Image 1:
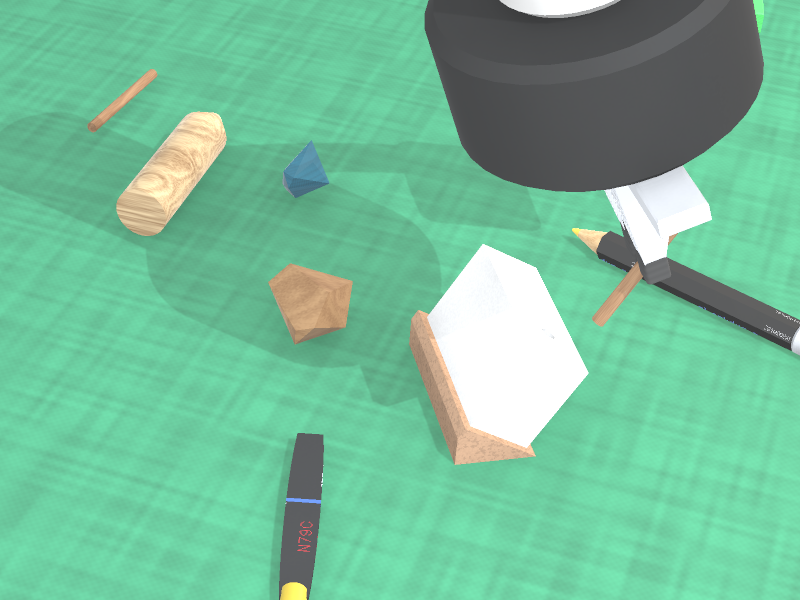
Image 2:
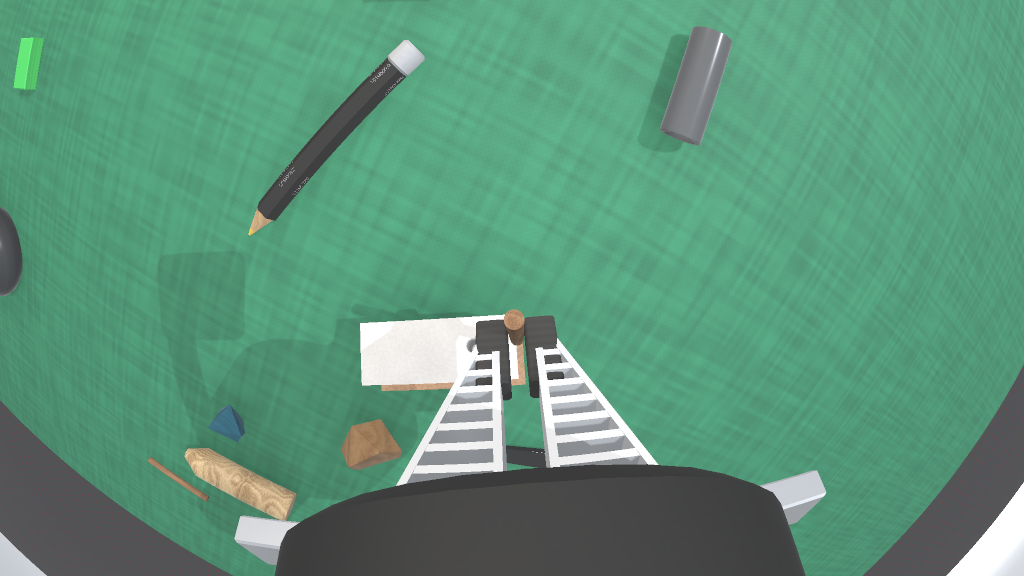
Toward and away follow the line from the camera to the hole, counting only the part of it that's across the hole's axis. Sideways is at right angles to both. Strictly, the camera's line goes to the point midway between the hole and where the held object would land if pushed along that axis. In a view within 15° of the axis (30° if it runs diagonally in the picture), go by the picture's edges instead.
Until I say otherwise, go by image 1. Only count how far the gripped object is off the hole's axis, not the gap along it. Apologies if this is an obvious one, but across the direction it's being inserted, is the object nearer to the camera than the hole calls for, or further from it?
nearer

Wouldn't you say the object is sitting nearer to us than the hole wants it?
Yes

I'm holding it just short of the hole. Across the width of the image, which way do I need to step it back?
To the left.

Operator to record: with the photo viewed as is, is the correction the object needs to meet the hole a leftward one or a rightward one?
Leftward

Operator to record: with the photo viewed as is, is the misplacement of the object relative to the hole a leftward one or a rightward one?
Rightward
